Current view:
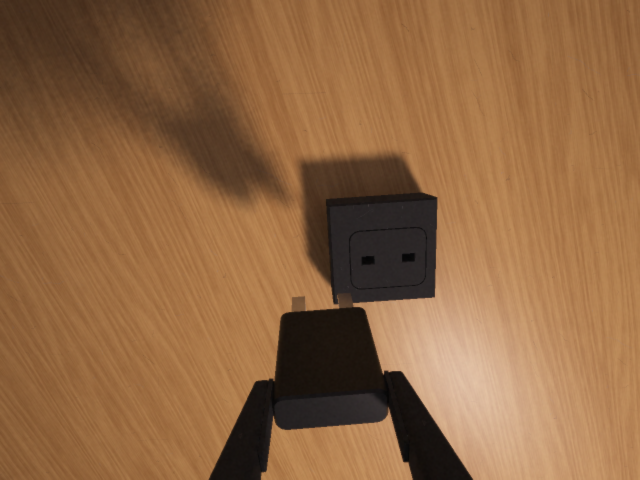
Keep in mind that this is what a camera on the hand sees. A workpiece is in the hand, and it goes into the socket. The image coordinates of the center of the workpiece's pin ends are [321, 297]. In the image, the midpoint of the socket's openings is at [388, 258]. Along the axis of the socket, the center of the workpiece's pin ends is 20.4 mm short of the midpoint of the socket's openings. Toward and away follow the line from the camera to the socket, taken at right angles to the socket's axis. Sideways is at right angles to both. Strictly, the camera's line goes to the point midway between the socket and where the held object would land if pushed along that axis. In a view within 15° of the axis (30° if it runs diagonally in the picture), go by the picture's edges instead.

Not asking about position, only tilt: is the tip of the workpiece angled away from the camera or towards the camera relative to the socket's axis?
towards
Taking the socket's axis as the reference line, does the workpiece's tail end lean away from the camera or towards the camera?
away
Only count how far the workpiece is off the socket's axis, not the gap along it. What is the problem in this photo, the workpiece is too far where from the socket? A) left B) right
A
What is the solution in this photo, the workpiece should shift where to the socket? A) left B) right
B
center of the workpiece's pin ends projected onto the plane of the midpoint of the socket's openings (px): [320, 282]
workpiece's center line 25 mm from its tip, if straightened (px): [322, 323]
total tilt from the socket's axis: 11°
